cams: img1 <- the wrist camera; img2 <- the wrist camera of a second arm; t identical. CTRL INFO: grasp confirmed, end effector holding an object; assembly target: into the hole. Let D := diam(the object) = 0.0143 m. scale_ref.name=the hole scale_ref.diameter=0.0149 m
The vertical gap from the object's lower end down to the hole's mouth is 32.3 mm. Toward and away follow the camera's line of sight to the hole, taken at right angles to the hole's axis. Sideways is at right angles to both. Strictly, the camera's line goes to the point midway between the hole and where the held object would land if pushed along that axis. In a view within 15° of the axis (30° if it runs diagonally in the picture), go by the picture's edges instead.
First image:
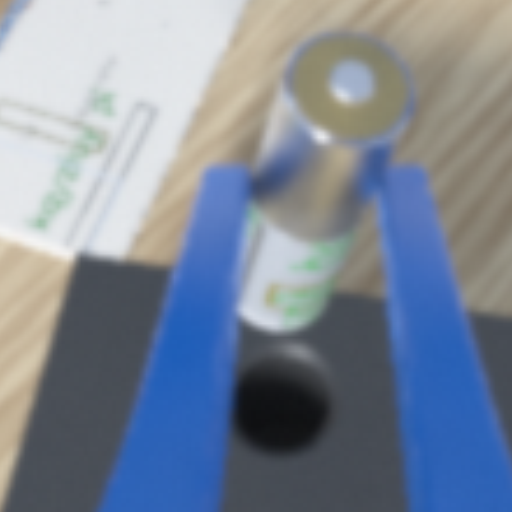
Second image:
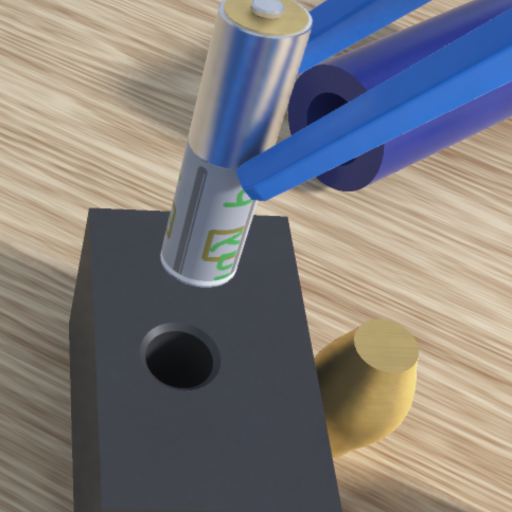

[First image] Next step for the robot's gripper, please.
Tilt the object's back end 10 degrees left and 3 degrees to the far side, pivoting on its tip. Shift the object 3.2 mm to the near side. Then push it straight in.
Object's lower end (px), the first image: x=277, y=278
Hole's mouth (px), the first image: x=280, y=398
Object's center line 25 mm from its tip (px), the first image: x=310, y=192
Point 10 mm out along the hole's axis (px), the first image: x=279, y=370
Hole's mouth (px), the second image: x=180, y=355
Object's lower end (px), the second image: x=197, y=263
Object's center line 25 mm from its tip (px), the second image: x=228, y=151
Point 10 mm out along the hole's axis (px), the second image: x=189, y=329
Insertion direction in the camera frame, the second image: [-0.06, 0.54, 0.84]
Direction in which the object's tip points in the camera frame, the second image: [-0.08, 0.68, 0.73]
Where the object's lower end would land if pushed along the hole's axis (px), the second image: x=166, y=356
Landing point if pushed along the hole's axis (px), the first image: x=281, y=378

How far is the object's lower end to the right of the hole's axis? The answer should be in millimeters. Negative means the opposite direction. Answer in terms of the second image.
-2.8

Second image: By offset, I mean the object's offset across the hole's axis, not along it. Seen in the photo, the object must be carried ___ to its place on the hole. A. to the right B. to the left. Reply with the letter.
A
